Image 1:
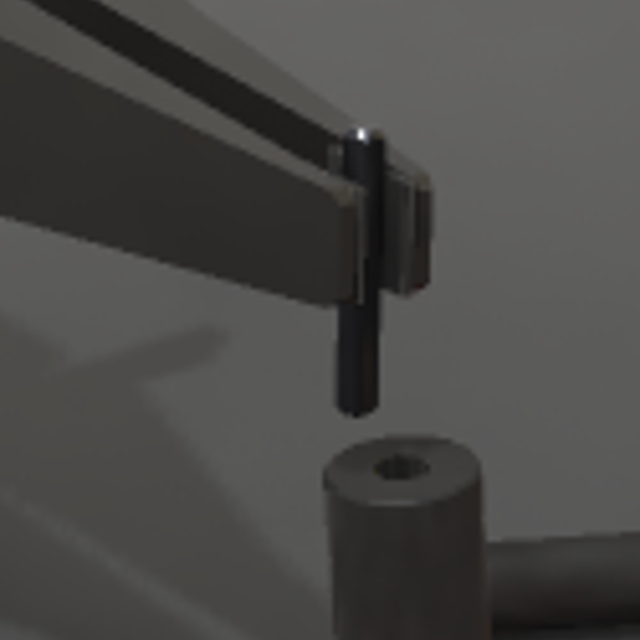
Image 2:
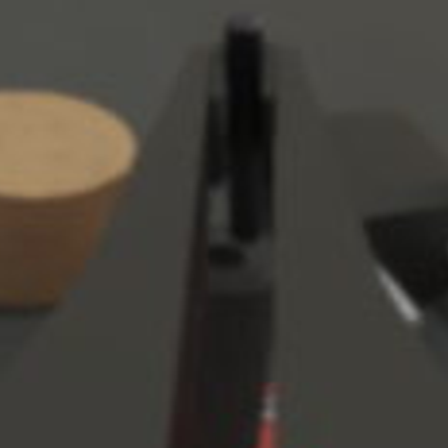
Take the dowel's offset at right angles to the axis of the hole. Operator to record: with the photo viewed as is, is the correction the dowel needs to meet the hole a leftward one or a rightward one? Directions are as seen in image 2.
Leftward
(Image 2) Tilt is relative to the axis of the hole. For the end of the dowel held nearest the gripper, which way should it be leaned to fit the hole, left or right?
right
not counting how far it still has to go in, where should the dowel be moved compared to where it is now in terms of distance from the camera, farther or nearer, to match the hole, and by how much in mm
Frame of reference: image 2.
farther, 4 mm
